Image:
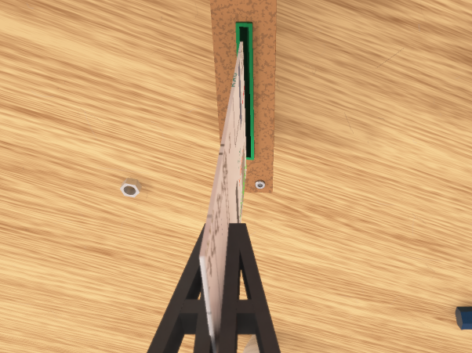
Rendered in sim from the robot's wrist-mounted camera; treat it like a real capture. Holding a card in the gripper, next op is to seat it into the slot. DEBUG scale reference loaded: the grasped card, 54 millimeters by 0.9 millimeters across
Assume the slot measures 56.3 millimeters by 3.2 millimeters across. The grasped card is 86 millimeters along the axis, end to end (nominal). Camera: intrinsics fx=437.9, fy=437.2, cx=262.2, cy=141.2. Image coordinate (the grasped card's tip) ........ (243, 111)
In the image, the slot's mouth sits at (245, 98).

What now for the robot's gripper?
It's lined up and straight, so slide it straight in.

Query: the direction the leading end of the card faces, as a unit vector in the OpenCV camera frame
[0.04, -0.60, 0.80]

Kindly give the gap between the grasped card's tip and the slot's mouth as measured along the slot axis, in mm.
9 mm

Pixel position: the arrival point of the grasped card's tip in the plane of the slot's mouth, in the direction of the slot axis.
(245, 98)

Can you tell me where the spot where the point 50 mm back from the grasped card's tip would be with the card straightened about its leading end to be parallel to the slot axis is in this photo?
(230, 212)
